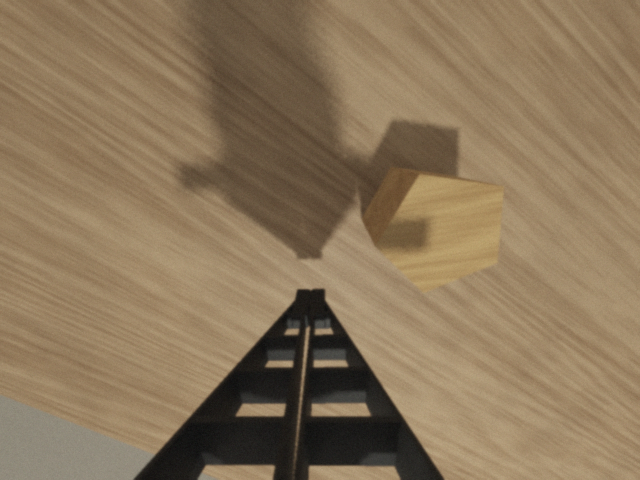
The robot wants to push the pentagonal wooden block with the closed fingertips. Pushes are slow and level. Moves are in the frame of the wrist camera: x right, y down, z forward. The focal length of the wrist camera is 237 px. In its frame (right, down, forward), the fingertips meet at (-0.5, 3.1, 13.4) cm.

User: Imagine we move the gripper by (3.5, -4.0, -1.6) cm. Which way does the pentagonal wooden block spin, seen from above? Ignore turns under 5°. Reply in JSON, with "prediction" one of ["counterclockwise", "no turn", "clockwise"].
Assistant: {"prediction": "clockwise"}
